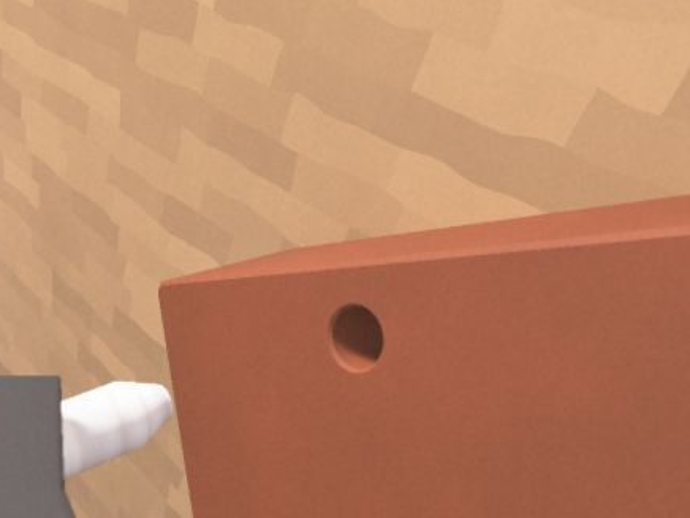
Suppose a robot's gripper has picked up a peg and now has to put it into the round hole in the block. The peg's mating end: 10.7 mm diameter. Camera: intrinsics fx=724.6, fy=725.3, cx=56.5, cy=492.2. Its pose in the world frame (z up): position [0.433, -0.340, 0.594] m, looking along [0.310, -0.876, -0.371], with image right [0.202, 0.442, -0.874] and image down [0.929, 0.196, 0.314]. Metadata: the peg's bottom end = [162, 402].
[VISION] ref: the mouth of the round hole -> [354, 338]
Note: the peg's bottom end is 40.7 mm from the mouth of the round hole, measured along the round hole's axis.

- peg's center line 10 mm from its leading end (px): [106, 423]
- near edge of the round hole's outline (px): [379, 330]
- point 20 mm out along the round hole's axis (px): [266, 367]
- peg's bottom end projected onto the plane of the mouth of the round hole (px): [355, 339]

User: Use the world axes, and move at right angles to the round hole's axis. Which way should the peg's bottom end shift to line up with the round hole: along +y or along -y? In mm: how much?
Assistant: 0 mm

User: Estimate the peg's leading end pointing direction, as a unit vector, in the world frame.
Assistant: [-0.06, 0.04, -1.00]

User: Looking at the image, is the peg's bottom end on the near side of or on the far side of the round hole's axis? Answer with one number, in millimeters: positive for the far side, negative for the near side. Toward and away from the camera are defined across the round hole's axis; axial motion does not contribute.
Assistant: 0

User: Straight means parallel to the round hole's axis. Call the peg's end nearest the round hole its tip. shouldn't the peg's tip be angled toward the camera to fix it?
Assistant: no

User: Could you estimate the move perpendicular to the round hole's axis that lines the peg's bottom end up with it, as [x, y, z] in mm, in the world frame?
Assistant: [-0.1, -0.1, 0.0]

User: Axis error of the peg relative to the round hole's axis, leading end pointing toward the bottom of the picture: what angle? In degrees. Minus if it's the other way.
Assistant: -2.8
